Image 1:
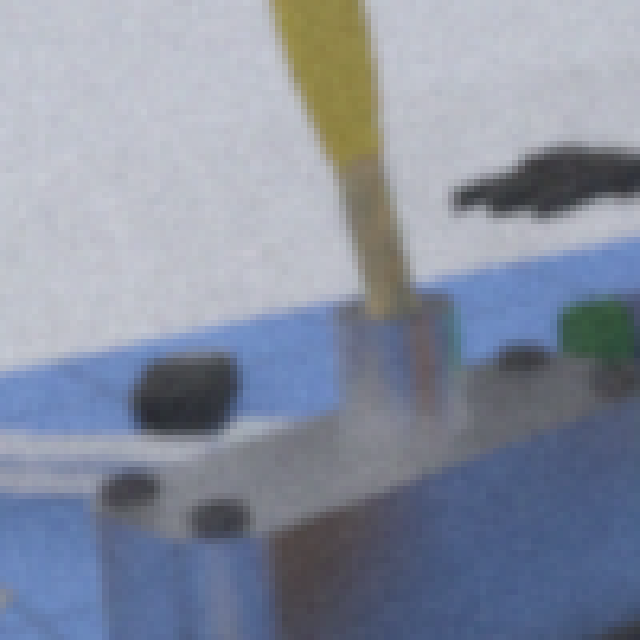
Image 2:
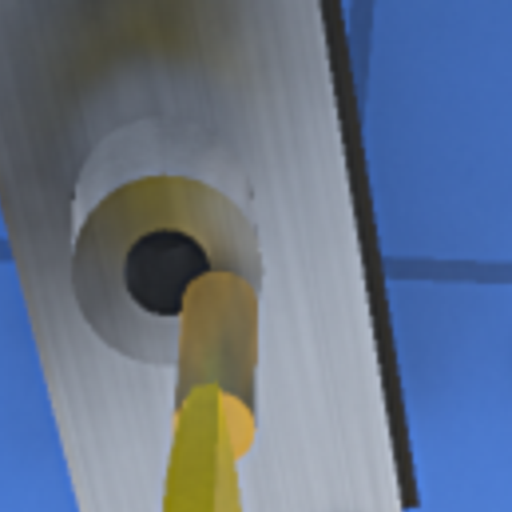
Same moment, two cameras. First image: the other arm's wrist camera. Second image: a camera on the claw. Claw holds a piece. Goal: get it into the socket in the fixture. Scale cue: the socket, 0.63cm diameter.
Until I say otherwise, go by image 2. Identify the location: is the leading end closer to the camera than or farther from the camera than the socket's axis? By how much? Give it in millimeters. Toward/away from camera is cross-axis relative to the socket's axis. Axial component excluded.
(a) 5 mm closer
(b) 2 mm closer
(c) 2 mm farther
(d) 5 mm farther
c
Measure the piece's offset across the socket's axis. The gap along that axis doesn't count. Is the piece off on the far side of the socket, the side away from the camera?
Yes
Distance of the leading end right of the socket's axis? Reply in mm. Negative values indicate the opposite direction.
4
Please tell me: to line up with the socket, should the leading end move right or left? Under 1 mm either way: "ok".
Left
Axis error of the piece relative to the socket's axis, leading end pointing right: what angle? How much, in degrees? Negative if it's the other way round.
4
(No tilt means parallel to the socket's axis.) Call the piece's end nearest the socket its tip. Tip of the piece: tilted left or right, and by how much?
Right by 4°
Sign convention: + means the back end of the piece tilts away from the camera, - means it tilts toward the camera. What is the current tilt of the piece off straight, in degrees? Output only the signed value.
+7
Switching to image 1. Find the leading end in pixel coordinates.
[393, 309]
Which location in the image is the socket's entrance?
[393, 306]
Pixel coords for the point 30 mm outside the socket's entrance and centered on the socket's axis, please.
[365, 32]
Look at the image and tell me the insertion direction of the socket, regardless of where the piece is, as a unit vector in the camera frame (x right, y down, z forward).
[0.13, 0.94, 0.31]
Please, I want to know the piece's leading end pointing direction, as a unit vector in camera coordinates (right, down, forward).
[0.27, 0.92, 0.29]
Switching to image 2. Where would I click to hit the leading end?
[220, 305]
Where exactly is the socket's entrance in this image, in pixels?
[167, 273]
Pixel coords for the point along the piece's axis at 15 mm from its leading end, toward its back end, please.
[214, 412]
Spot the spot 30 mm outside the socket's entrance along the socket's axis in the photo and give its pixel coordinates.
[176, 445]
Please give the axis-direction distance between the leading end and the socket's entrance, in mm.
1
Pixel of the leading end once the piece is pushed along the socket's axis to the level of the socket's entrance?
[220, 301]
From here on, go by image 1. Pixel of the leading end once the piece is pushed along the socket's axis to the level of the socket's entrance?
[394, 316]
